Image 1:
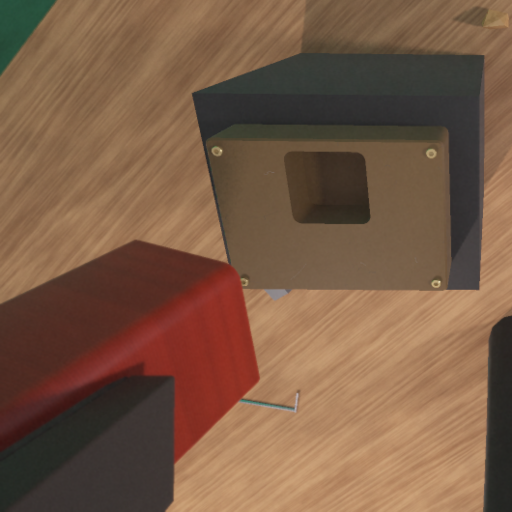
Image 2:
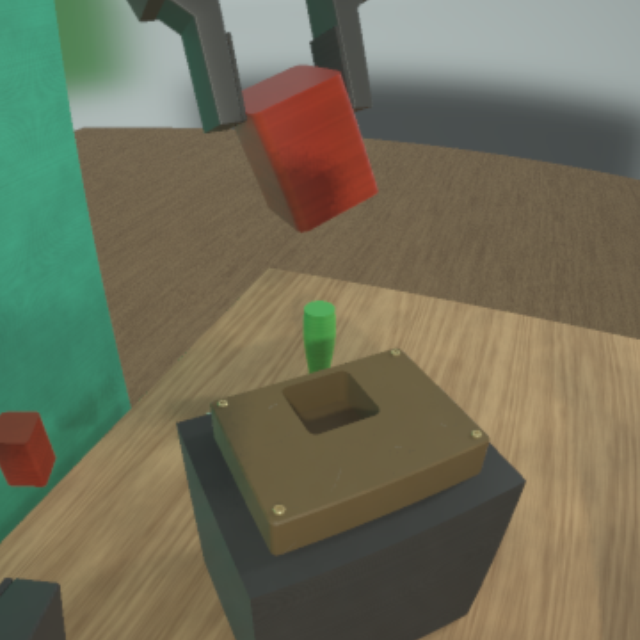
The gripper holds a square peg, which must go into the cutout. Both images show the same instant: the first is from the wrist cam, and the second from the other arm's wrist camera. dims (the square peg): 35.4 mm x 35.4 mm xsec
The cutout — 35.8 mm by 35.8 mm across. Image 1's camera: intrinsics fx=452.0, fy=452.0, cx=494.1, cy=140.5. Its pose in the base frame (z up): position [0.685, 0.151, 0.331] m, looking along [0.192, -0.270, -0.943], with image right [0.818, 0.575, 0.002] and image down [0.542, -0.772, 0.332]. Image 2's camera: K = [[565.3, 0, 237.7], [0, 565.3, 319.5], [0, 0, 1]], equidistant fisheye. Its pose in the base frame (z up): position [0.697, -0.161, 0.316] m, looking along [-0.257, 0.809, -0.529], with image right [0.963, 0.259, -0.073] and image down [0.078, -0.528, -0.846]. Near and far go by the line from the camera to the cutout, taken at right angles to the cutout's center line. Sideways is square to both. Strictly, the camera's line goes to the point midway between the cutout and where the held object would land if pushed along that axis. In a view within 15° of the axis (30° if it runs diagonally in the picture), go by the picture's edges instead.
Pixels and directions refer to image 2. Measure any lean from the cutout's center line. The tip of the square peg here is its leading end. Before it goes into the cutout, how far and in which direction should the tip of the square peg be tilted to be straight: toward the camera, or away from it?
8° toward the camera

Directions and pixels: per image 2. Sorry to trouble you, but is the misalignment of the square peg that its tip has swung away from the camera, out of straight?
Yes

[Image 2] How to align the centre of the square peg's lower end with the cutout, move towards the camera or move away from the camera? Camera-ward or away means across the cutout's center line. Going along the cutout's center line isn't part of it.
Towards

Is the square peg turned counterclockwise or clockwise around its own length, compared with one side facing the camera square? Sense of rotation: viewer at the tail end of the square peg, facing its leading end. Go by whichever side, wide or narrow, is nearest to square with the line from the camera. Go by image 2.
Counterclockwise

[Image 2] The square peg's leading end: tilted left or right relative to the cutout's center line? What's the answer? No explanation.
Right

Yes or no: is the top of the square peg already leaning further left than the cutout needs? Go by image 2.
yes
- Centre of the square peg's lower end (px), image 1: (194,312)
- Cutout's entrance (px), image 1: (328,188)
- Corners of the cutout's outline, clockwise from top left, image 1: (282,151), (364,152), (371,224), (293,223)
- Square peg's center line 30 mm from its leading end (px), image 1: (47,415)
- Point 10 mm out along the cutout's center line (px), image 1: (320,198)
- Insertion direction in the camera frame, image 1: [0.00, -0.33, 0.94]
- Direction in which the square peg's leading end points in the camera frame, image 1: [0.32, -0.30, 0.90]
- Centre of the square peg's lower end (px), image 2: (321,198)
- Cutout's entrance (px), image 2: (330,400)
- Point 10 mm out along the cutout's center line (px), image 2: (330,383)
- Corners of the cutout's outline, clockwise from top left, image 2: (279,389), (346,369), (383,412), (311,436)
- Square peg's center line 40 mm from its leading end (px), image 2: (286,105)
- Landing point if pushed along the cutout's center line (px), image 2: (320,387)
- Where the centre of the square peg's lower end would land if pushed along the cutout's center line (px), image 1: (326,166)

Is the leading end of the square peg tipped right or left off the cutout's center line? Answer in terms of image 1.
Right

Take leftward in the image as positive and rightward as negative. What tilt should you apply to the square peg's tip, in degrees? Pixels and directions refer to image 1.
15°

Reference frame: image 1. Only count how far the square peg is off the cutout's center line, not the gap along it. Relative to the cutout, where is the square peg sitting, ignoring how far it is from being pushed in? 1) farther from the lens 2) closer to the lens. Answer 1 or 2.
2

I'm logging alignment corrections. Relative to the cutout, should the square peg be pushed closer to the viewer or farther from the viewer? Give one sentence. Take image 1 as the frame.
It should be pushed farther from the viewer.
